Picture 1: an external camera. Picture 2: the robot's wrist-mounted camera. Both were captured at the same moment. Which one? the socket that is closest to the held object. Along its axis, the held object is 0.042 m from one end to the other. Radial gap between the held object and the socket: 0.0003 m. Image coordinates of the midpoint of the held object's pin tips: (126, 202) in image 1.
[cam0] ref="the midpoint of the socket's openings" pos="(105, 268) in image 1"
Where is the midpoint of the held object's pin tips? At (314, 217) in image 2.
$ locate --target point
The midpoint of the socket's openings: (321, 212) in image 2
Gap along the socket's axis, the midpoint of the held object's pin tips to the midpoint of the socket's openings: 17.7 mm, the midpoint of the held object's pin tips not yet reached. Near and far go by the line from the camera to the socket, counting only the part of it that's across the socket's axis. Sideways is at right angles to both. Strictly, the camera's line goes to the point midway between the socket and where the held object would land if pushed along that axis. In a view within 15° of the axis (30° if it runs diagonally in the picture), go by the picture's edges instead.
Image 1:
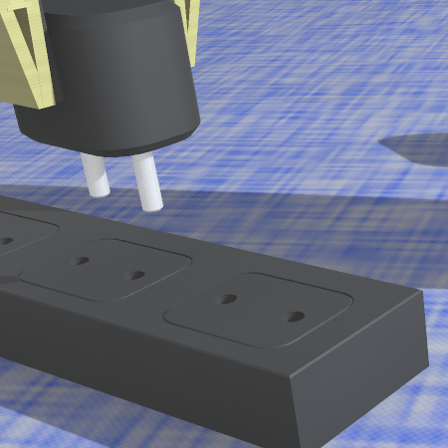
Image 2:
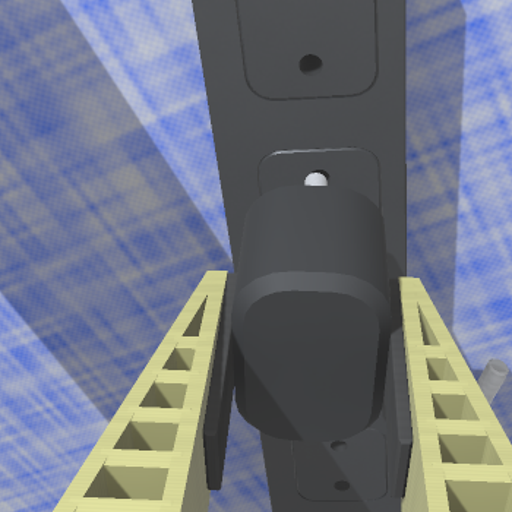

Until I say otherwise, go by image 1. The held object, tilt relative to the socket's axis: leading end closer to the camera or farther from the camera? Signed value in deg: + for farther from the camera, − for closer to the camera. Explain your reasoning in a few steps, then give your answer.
If it were straight, the held object would be seen about 72° from end-on
It's seen about 72° from end-on
Its back end leans 72 - 72 = 0°
=> 0
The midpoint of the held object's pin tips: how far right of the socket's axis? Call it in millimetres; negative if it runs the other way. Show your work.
Leading end at (126, 202), socket at (105, 268)
Gap along the axis ≈ 17.7 mm
Pushed straight in, it lands at (142, 276)
Its miss has a component of 34.3 px right
Scale that way ≈ 4.58 px/mm
Offset = 34.3 / 4.58 = 7.5 mm
=> 7.5
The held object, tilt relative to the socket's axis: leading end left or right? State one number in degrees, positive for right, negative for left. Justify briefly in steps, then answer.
Leading end at (126, 202)
30 mm back along its center line: (95, 63)
If it were straight, that would be at (96, 63)
The difference has a component of 0.6 px left
At about 5.09 px/mm, that's 0.6 / 5.09 = 0.1 mm
Its back end leans asin(0.1 / 30) = 0° that way
=> 0
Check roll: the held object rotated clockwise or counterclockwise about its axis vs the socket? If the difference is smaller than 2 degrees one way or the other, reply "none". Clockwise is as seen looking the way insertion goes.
Clockwise
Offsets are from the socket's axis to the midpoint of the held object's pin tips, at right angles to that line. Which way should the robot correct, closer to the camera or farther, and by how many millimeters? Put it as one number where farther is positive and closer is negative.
+9.2 mm
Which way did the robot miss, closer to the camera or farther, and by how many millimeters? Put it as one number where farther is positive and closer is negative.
-9.2 mm
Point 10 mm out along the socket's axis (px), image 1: (96, 227)
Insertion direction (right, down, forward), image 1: [0.05, 0.88, 0.47]
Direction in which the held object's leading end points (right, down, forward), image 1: [0.06, 0.88, 0.46]
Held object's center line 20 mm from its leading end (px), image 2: (312, 282)
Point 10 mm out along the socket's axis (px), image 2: (321, 238)
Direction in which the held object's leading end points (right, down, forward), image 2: [0.04, -0.58, 0.81]
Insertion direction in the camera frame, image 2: [0.04, -0.58, 0.82]
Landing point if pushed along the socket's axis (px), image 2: (316, 170)
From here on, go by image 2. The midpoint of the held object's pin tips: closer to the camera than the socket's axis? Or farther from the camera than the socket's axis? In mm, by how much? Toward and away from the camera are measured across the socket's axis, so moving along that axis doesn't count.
11.7 mm closer
